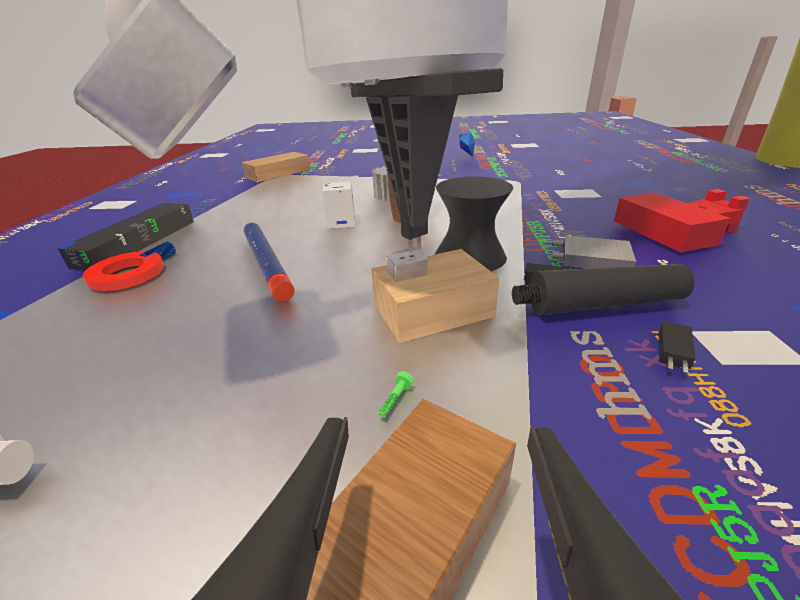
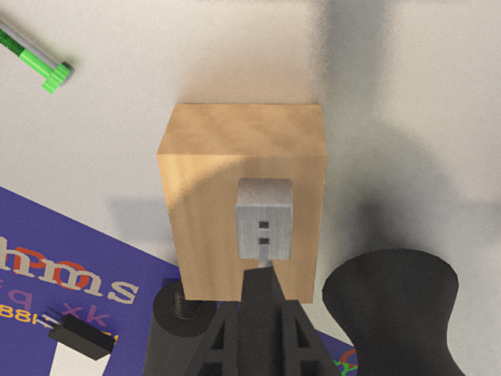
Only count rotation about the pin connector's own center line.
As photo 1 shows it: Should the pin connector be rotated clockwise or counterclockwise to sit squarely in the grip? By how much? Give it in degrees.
14° clockwise

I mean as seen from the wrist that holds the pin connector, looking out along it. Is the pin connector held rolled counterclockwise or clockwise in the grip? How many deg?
14° counterclockwise

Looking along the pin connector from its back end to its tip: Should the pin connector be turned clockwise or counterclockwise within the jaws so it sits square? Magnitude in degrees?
14° clockwise

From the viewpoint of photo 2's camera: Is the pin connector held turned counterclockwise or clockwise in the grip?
counterclockwise

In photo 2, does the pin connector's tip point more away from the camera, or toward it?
away
